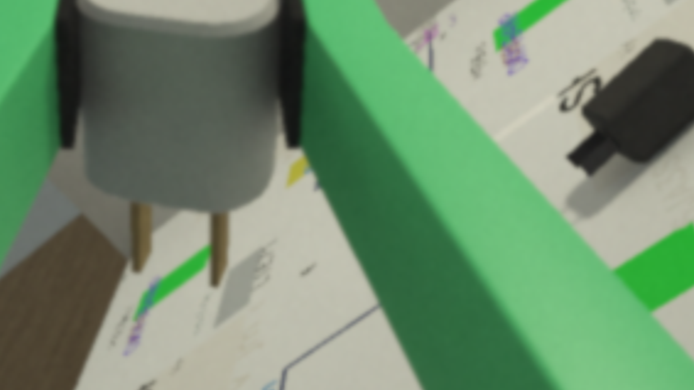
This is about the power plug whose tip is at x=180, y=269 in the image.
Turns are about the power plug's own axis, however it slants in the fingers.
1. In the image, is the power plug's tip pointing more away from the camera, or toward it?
Away
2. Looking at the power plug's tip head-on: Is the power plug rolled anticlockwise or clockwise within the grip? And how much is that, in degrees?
Anticlockwise, 16°
